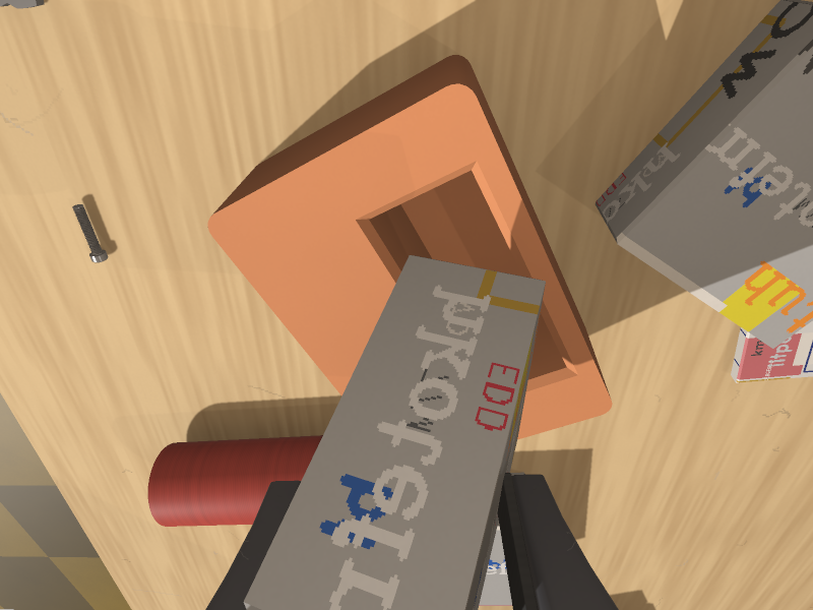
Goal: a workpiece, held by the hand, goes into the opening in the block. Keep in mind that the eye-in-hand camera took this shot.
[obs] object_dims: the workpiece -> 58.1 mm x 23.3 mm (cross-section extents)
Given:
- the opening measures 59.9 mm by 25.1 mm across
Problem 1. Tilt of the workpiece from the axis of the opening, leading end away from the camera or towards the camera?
Towards

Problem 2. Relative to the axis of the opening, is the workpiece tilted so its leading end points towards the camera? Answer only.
Yes
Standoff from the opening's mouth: 19.4 mm
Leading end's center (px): (474, 359)

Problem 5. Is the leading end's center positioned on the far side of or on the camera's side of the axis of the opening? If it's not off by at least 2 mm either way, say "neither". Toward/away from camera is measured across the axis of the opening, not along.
neither

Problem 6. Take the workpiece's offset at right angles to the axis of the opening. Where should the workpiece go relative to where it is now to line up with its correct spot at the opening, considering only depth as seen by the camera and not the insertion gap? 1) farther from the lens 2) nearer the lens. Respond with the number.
2
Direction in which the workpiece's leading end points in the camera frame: [0.33, -0.74, 0.58]
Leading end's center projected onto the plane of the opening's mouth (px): (471, 307)

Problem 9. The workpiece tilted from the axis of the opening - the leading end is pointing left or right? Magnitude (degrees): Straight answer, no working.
18° right

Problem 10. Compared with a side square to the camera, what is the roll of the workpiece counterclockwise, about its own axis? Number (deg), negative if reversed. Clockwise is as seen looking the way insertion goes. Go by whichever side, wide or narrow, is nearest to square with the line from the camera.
9
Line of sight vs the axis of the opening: 34°

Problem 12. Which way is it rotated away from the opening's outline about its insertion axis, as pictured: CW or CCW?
CW
